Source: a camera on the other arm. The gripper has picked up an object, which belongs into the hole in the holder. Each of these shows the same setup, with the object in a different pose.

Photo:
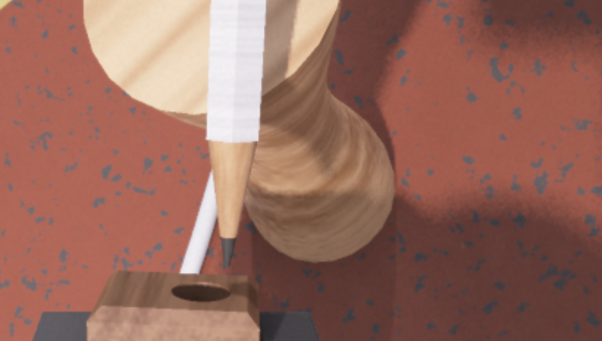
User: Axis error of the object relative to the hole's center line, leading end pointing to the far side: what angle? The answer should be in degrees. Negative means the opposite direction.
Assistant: 0
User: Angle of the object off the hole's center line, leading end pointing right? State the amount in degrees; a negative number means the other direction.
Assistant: 0
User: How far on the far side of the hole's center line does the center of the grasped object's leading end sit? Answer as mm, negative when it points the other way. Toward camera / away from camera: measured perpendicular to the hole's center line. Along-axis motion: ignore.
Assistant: 1.7

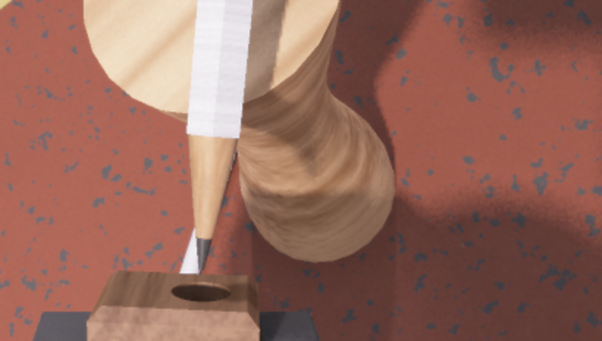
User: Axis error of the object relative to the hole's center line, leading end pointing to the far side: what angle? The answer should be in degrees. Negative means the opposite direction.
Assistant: -7
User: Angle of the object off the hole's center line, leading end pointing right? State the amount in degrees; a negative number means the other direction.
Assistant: -3
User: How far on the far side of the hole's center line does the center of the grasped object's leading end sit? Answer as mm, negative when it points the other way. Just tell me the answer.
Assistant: -2.7

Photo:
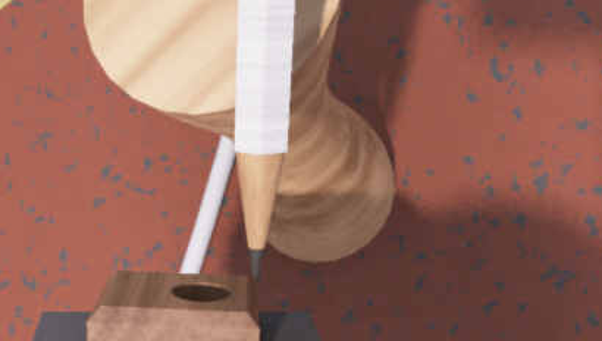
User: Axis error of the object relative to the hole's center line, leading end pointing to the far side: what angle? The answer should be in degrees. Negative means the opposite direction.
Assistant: 1
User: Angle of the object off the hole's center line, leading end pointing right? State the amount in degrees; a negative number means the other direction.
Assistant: 1
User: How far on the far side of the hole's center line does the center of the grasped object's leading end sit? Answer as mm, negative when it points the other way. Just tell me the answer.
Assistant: 0.8

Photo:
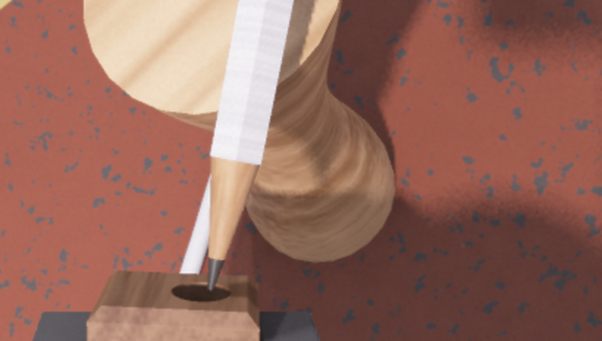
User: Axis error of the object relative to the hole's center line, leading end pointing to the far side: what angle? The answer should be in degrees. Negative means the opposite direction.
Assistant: -9
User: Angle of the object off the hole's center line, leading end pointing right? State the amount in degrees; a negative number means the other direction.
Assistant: -9
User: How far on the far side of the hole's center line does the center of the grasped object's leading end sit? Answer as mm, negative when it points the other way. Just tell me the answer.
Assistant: -1.6

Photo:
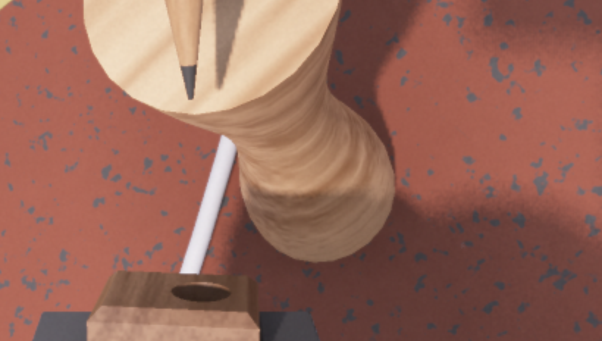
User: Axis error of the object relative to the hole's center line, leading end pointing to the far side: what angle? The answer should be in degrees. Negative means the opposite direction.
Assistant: 6
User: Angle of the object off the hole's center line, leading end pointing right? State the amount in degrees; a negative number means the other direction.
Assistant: 5
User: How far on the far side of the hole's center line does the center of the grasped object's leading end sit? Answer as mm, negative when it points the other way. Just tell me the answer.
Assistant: 2.4
